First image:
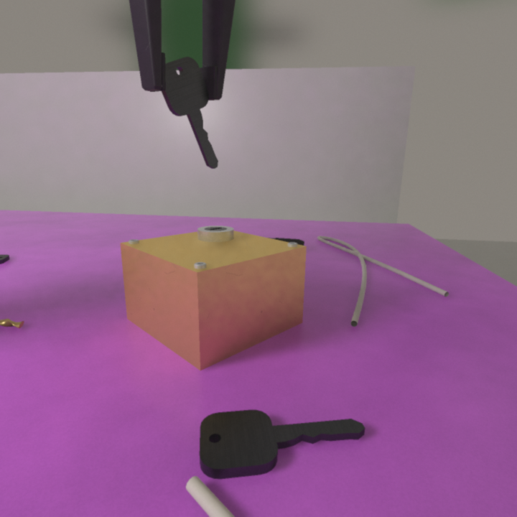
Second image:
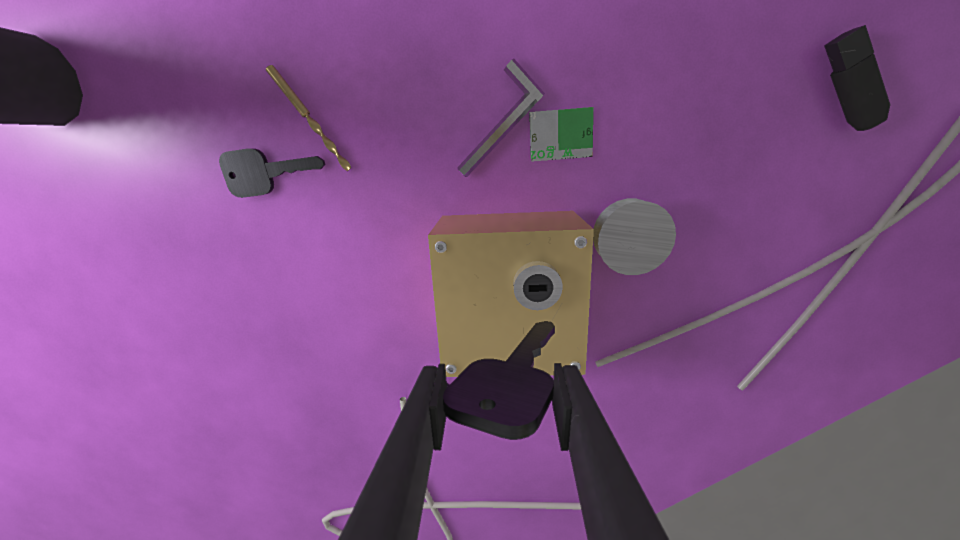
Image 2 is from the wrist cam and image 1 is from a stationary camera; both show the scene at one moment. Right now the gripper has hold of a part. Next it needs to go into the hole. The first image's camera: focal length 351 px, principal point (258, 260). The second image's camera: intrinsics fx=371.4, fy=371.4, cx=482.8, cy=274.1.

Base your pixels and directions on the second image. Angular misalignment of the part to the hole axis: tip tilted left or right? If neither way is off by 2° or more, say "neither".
Right
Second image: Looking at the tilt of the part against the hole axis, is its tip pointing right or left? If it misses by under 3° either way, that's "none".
Right
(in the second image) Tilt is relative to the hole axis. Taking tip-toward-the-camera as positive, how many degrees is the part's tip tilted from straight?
-9 degrees
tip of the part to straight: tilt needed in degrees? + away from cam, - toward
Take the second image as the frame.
-9°
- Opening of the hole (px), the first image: (215, 228)
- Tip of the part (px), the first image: (214, 167)
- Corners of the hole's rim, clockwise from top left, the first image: (208, 229), (219, 227), (222, 228), (211, 230)
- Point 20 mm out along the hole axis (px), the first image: (215, 195)
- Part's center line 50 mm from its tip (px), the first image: (179, 74)
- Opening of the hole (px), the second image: (538, 288)
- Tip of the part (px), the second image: (548, 324)
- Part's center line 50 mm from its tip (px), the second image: (489, 407)
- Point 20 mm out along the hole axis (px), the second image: (543, 306)
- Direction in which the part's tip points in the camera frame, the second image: [0.44, -0.29, 0.85]
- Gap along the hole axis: 35.5 mm
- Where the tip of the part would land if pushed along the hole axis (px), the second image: (538, 288)
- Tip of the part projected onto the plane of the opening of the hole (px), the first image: (215, 228)
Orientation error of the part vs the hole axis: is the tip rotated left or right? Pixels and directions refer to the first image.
Right
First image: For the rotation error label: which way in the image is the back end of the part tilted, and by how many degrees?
Left, 20°
